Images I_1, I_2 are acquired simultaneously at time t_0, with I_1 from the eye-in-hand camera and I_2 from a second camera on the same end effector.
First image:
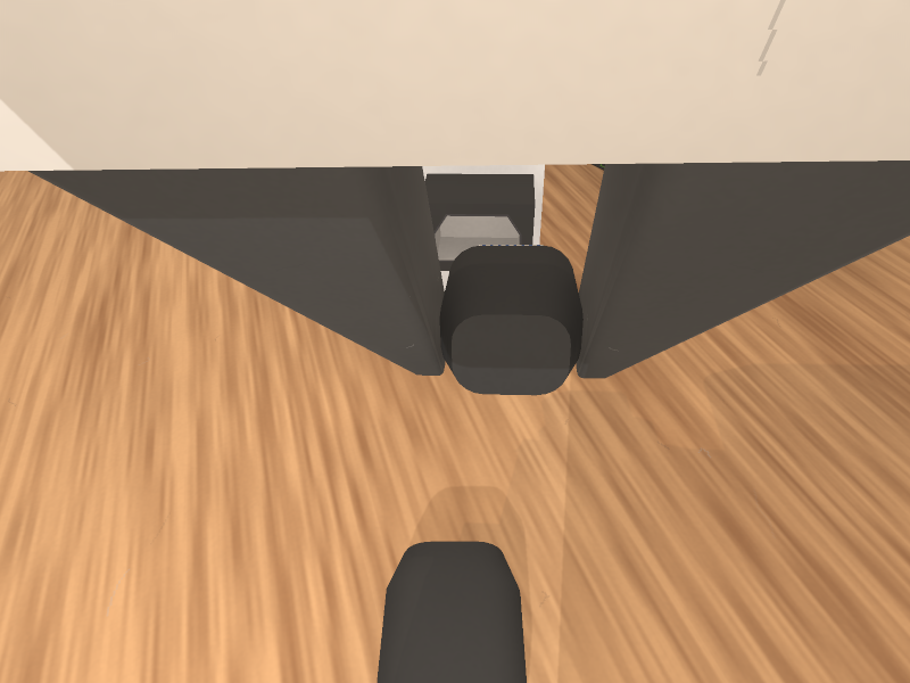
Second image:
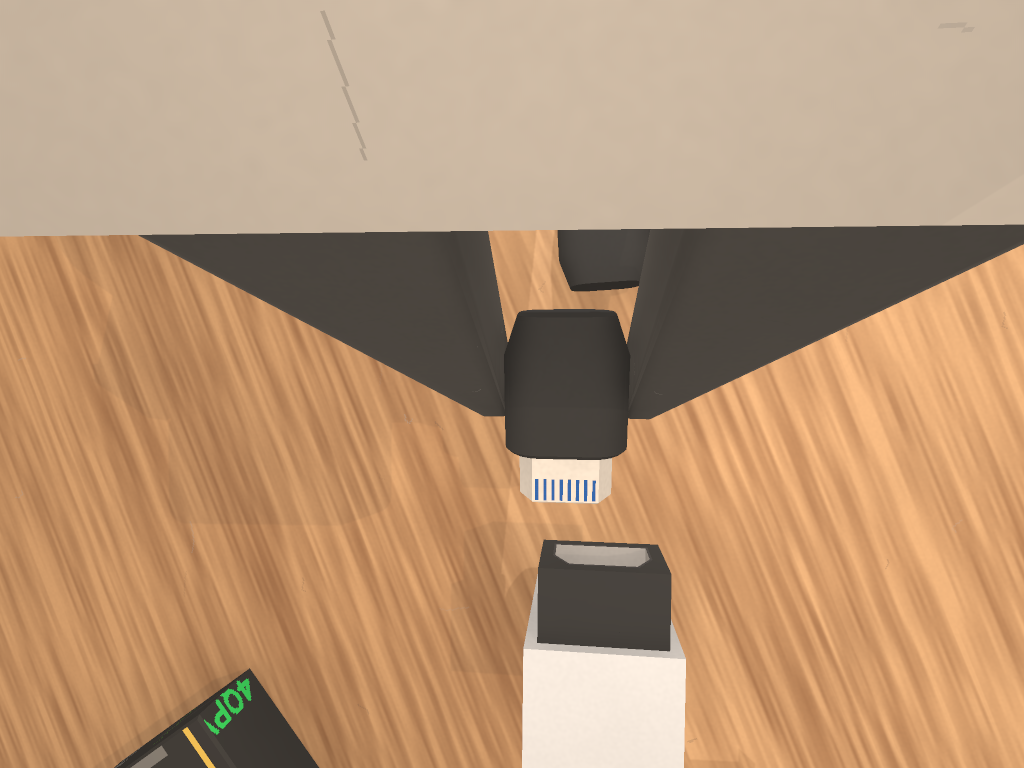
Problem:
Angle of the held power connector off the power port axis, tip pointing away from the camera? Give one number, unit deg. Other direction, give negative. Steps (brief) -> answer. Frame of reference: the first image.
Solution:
If it were straight, the held power connector would be seen about 34° from end-on
It's seen about 22° from end-on
Its rear end leans 34 - 22 = 12° toward the camera, so its tip points away from the camera
=> +12

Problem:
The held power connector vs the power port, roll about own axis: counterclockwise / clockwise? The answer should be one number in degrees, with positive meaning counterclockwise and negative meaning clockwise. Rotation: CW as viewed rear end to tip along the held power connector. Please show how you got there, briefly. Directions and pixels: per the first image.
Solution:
Across its tip, its midline runs from (466, 269) to (555, 269)
Matched to the power port, that would run from (466, 268) to (555, 270)
So it's rolled about 1° counterclockwise
=> +1
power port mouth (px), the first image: (477, 239)
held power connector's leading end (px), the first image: (510, 269)
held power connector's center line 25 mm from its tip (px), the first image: (510, 341)
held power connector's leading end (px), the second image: (565, 491)
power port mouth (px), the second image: (601, 555)
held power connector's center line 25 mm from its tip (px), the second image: (566, 338)
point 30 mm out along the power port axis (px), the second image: (604, 370)
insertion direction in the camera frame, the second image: [-0.01, 1.00, 0.03]
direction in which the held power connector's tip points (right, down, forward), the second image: [0.01, 0.97, 0.24]
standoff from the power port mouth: 10.3 mm
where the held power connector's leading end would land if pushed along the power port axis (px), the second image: (564, 554)
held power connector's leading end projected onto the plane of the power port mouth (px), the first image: (511, 236)

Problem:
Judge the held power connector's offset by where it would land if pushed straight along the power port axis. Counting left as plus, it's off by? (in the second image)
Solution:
6.1 mm
